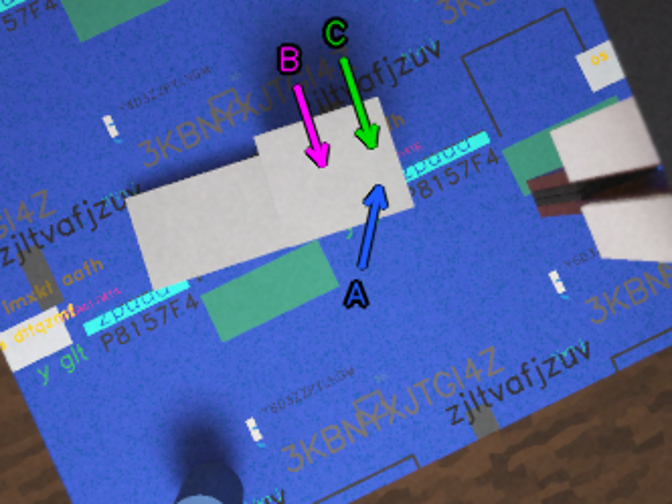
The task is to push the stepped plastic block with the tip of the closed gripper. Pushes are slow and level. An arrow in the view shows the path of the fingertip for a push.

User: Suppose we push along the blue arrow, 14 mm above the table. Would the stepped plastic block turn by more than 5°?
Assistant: Yes

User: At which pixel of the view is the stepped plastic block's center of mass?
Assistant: (309, 186)

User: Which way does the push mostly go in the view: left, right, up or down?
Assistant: up
